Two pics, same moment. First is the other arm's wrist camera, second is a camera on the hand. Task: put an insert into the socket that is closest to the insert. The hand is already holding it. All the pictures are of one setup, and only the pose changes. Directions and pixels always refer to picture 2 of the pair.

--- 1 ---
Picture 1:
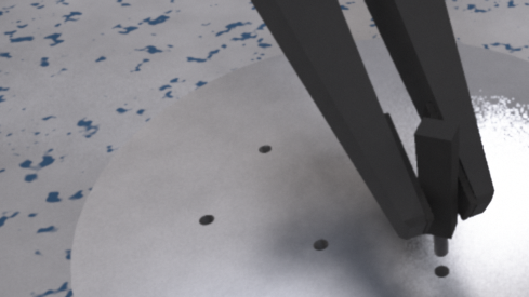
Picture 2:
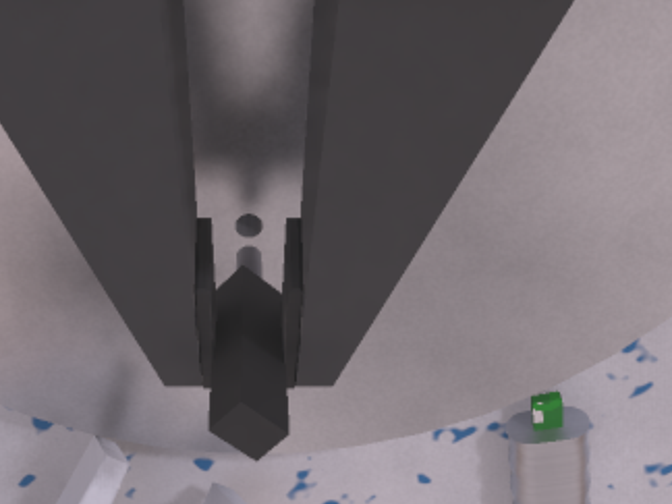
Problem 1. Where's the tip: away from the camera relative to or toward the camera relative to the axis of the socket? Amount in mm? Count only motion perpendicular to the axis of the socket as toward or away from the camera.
0 mm
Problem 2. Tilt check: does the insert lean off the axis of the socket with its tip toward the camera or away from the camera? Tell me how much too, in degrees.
0.0 degrees
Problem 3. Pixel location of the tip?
[248, 255]
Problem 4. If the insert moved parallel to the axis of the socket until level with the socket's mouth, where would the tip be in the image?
[248, 225]
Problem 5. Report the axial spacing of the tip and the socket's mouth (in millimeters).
9 mm

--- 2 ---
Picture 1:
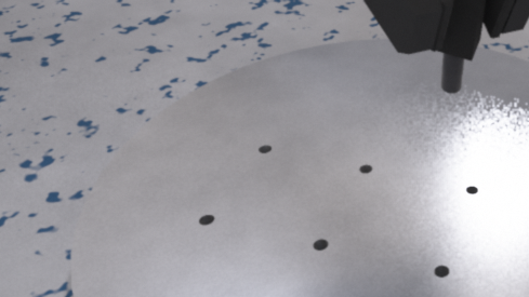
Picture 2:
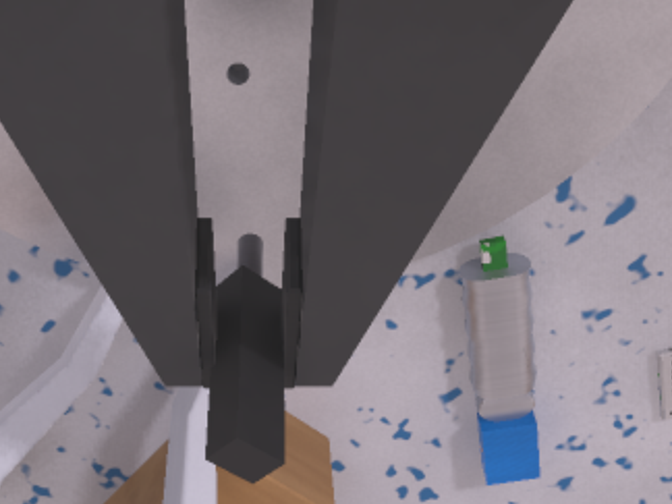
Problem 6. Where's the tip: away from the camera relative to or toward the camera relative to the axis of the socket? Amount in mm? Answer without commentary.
Away, 2 mm
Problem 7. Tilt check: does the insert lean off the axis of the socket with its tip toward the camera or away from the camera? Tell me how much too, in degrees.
Toward, 12.6 degrees
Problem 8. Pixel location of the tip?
[250, 242]
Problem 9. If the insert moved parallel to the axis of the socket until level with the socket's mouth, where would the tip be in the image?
[249, 84]
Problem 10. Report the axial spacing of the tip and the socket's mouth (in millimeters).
59 mm

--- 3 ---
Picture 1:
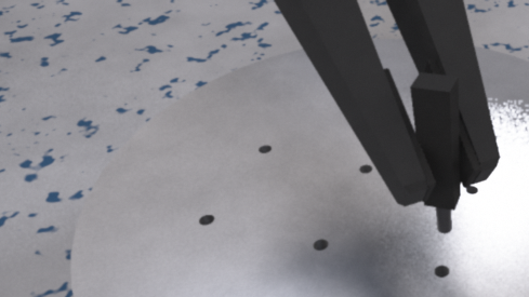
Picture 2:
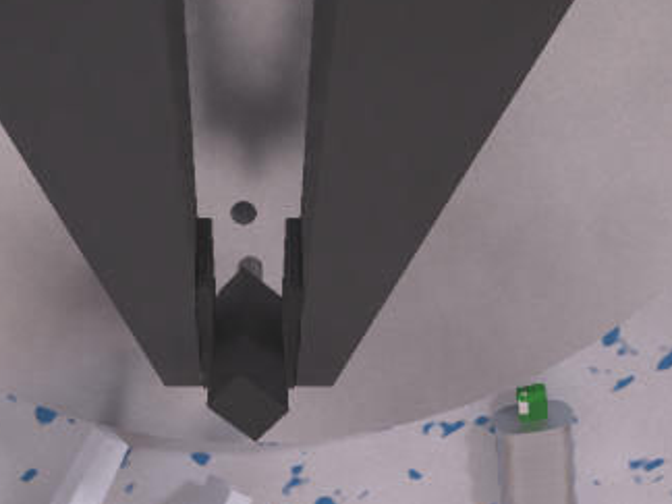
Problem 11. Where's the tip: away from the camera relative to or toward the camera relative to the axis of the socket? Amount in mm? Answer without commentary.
0 mm
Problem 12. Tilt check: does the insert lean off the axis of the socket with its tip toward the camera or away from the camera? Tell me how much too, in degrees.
Away, 4.2 degrees
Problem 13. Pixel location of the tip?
[250, 267]
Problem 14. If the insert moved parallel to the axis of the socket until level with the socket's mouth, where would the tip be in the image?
[250, 214]
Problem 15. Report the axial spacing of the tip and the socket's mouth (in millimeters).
18 mm

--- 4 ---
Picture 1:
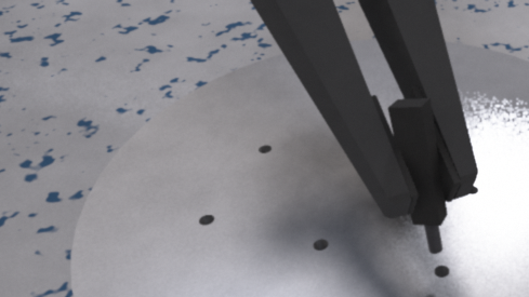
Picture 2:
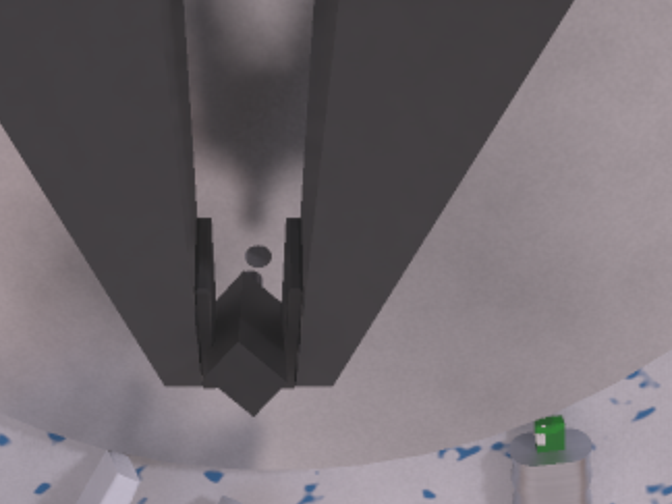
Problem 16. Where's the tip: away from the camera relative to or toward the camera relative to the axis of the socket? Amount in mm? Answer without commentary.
Toward, 1 mm
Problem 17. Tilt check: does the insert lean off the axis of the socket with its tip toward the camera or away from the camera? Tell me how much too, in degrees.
Away, 18.5 degrees
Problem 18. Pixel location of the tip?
[250, 282]
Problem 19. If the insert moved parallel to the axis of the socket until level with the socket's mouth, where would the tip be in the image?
[252, 250]
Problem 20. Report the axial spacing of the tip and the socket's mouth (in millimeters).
9 mm

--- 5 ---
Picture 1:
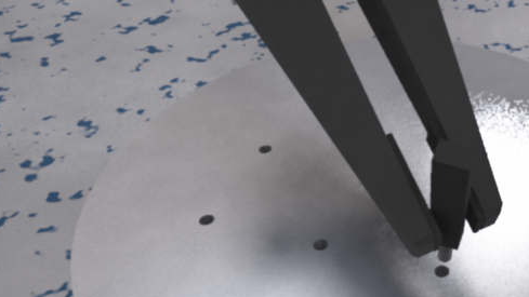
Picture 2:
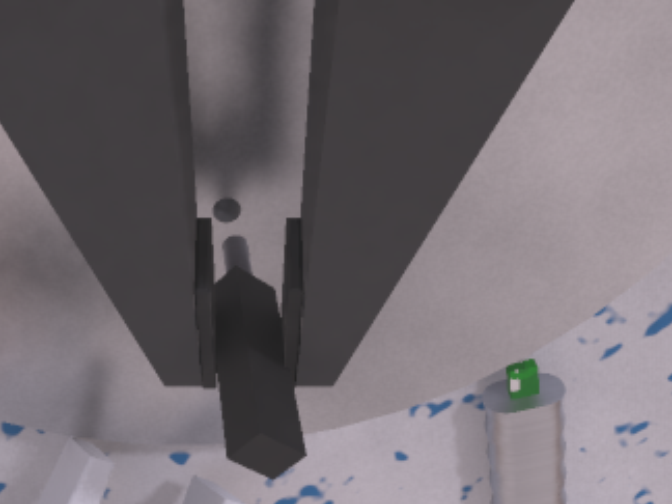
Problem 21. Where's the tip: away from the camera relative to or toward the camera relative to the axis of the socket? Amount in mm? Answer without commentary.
Away, 1 mm
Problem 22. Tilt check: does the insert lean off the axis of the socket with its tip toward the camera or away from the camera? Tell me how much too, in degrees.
Toward, 9.0 degrees
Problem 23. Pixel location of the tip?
[234, 244]
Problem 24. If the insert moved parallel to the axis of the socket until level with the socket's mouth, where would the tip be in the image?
[229, 217]
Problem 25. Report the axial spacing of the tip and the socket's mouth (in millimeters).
8 mm
